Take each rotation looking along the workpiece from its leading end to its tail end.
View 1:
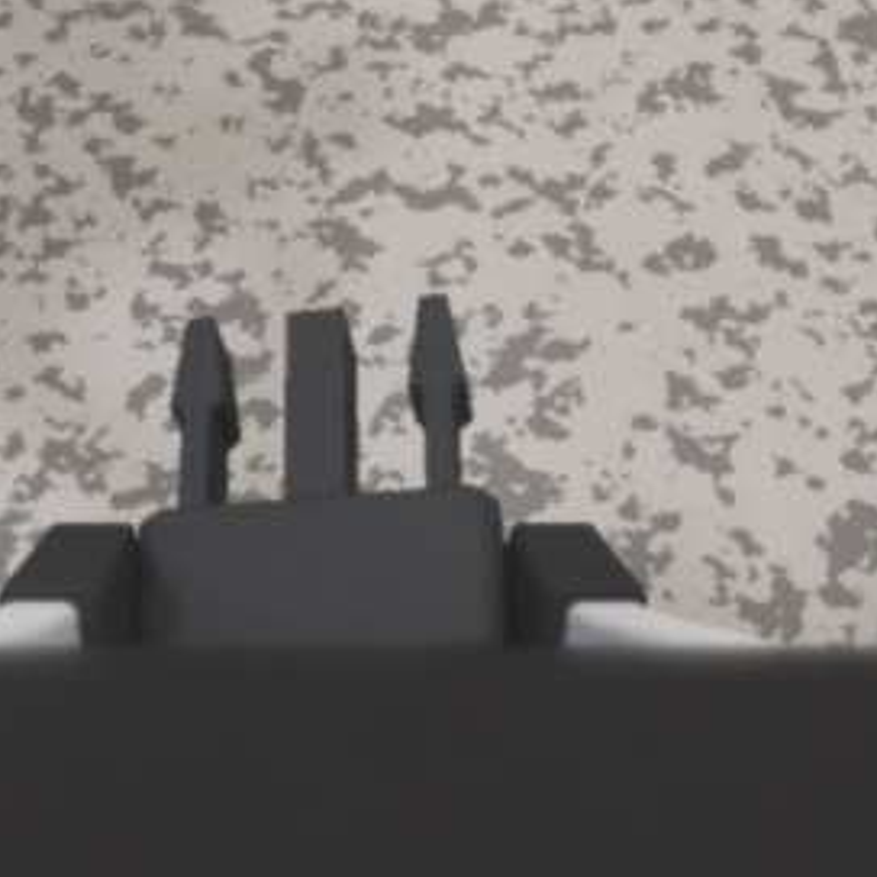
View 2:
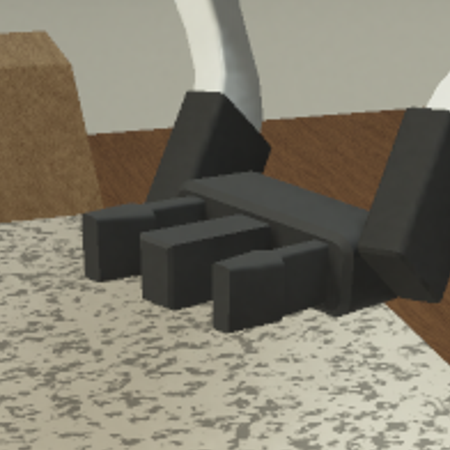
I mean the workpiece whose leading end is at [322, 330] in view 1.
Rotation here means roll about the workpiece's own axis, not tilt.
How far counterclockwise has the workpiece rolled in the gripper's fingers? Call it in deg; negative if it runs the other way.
-10
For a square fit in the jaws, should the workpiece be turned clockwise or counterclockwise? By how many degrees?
counterclockwise, 10°
